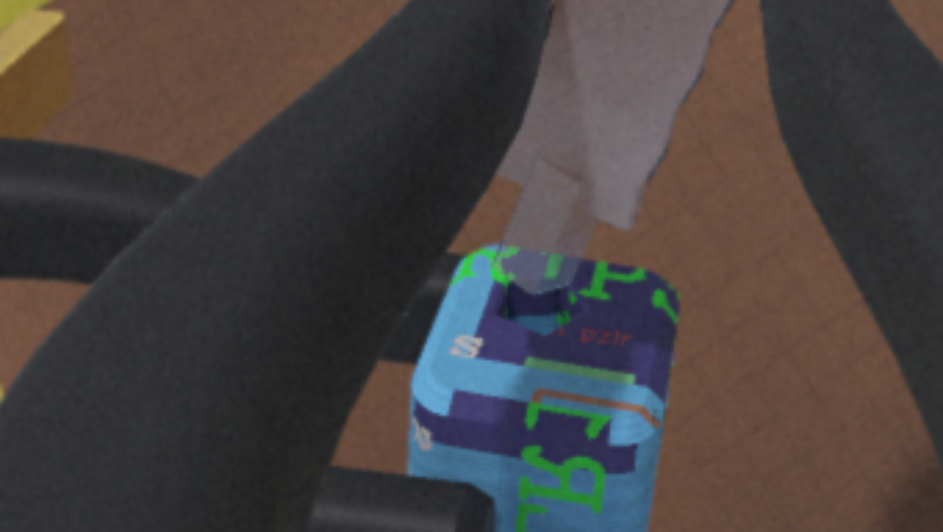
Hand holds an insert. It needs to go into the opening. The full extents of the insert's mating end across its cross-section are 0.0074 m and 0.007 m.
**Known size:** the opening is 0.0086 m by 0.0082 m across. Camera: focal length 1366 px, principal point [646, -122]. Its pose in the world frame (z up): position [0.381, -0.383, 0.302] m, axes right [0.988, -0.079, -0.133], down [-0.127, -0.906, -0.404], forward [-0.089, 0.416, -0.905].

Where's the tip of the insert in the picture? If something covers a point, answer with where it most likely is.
[529, 268]
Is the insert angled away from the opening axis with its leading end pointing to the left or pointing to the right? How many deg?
16° left
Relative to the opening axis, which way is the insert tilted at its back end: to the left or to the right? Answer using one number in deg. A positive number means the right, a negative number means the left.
+16
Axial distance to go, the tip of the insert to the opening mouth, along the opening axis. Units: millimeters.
11.5 mm
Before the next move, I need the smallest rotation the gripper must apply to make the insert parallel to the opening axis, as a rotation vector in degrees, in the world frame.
[5, -12, 10]
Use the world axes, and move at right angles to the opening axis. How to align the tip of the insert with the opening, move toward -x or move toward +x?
+x
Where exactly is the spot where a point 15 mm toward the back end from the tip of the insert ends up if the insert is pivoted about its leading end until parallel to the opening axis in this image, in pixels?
[541, 122]
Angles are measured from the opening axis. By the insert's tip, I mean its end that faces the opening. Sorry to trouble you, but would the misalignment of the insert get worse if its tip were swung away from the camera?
No
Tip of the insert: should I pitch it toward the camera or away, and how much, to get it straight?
Away, 4°
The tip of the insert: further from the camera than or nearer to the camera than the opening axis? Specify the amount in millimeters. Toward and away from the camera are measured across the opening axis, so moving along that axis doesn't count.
9.9 mm nearer
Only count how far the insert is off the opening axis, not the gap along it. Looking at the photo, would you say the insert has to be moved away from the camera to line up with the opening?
Yes
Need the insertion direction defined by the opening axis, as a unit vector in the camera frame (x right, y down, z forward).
[-0.10, 0.92, 0.37]
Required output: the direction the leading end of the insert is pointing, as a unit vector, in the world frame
[-0.50, -0.66, -0.56]
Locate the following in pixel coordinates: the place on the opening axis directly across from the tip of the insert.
[548, 202]
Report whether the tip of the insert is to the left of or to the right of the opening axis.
Left
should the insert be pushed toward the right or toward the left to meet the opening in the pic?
toward the right
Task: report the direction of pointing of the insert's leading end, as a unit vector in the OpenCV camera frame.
[-0.37, 0.89, 0.28]
